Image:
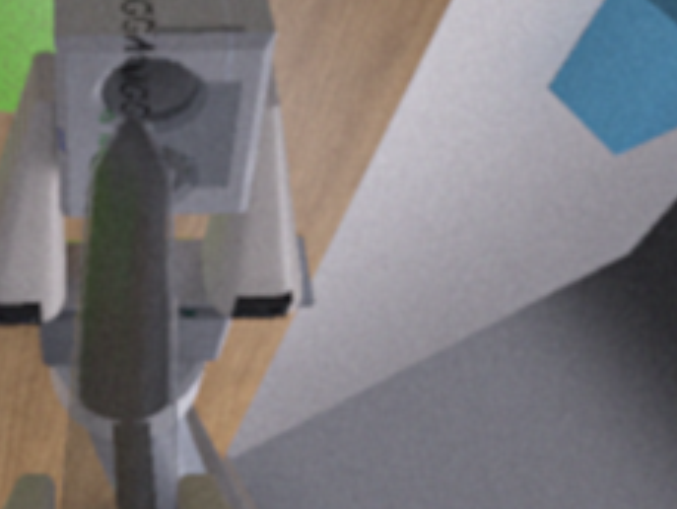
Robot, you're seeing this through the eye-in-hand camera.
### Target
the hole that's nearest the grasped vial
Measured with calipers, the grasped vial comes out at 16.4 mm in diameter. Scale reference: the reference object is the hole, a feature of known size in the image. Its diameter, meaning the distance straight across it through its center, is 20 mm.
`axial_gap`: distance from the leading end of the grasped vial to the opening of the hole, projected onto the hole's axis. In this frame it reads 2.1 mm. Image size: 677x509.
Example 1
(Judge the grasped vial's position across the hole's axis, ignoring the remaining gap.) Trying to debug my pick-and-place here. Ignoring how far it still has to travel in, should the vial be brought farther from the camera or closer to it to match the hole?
Closer
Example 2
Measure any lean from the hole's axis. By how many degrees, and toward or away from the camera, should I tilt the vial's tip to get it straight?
7 degrees, toward the camera.
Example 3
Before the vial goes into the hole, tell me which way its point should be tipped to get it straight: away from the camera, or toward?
Toward
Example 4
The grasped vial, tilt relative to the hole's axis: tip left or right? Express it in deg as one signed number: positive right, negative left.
4
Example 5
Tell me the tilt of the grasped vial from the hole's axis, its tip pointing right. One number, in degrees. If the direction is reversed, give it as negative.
4
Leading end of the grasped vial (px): (131, 121)
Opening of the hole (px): (150, 97)
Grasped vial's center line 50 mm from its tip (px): (125, 335)
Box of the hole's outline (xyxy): [101, 63, 199, 129]
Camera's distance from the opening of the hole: 20.4 cm
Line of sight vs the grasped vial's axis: 43°
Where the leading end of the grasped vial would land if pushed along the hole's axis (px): (131, 113)
